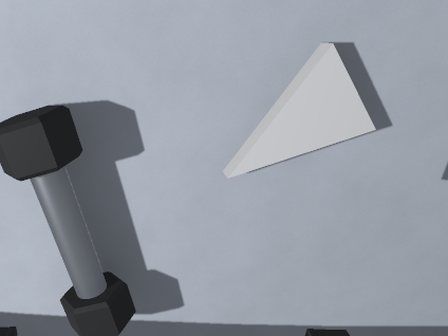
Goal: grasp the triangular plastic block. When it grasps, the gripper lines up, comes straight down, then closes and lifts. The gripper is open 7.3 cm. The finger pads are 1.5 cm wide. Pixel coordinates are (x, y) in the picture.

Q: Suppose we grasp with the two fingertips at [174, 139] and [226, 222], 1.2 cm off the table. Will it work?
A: No
